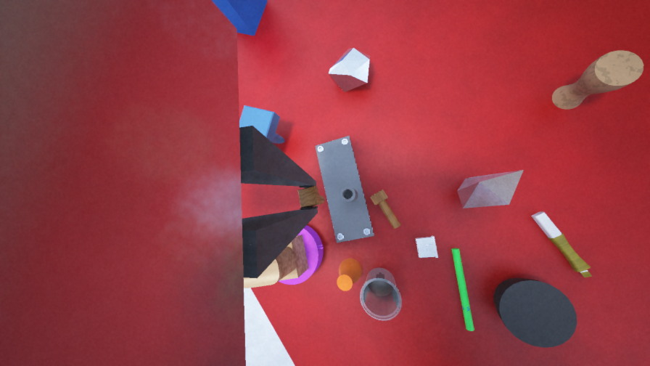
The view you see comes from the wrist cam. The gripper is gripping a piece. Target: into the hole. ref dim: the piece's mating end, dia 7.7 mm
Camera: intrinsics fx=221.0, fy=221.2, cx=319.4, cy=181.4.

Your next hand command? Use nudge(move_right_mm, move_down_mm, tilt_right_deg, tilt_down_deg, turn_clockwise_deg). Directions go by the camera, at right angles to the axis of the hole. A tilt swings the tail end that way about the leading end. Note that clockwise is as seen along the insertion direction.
nudge(23.8, -5.0, 0, 2, 0)
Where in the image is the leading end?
x=320, y=199
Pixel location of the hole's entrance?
x=347, y=194
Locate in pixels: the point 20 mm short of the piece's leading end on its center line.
x=314, y=198
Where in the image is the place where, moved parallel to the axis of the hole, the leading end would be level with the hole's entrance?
x=322, y=199
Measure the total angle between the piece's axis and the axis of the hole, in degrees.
2.5
